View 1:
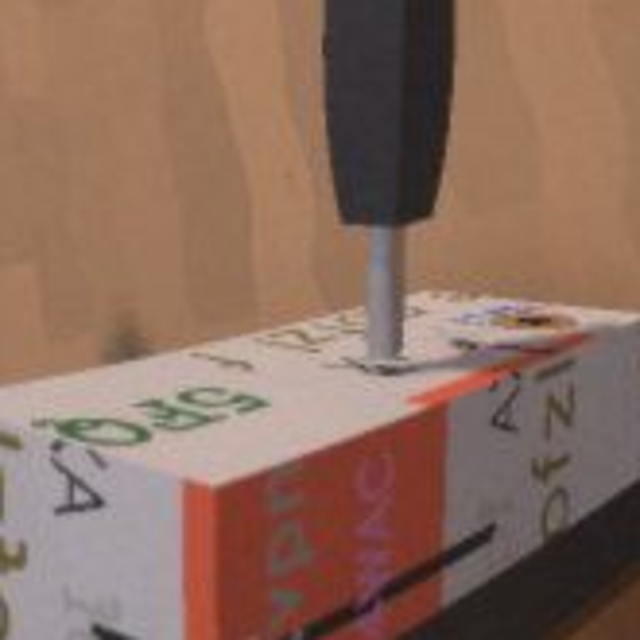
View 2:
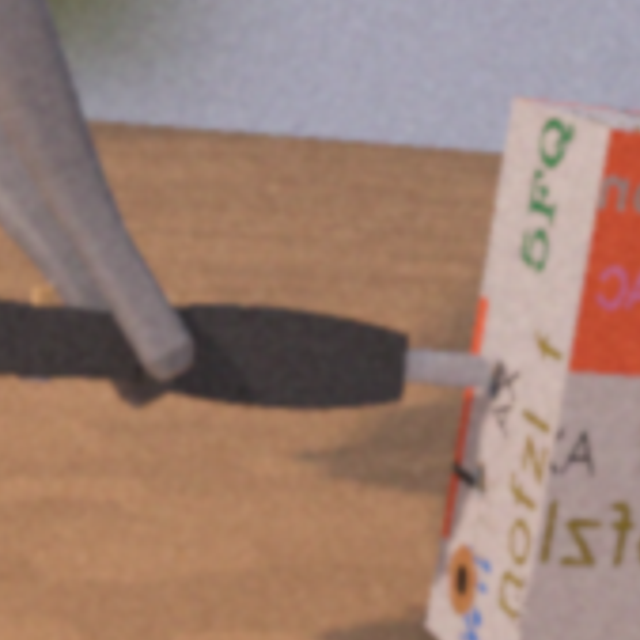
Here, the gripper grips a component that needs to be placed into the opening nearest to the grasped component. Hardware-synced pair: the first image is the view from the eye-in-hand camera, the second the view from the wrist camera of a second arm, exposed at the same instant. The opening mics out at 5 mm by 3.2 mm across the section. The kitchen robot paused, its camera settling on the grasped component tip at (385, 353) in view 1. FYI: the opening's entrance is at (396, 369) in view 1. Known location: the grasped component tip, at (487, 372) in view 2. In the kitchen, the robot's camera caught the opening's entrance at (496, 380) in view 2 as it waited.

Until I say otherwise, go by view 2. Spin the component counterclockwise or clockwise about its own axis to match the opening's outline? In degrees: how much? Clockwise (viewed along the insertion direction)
9.3° clockwise

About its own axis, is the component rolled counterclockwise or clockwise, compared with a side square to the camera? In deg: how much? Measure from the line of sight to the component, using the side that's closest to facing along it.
Can't tell exactly from this view: somewhere between 27.0° clockwise and 26.0° counterclockwise. A closer look or another angle would help.

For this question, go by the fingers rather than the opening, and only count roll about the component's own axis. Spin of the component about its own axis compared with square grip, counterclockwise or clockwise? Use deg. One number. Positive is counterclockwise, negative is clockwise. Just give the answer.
-23.9

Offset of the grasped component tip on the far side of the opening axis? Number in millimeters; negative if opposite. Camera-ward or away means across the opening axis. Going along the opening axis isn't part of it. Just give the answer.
-0.7

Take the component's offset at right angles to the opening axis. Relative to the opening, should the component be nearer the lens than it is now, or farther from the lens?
Farther

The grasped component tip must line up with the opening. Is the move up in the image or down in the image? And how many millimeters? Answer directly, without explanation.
1.0 mm down

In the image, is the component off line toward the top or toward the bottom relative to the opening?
Toward the top

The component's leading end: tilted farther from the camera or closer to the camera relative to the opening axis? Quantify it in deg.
0.0°
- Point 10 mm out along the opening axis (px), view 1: (398, 262)
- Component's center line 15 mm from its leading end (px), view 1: (388, 190)
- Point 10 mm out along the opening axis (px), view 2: (424, 375)
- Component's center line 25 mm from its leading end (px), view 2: (305, 359)
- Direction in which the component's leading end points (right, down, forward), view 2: [0.95, 0.06, 0.30]
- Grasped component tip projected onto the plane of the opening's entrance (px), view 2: (498, 373)
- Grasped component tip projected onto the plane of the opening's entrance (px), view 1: (384, 371)

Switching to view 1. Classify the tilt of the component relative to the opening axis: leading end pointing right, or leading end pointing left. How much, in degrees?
0.0°
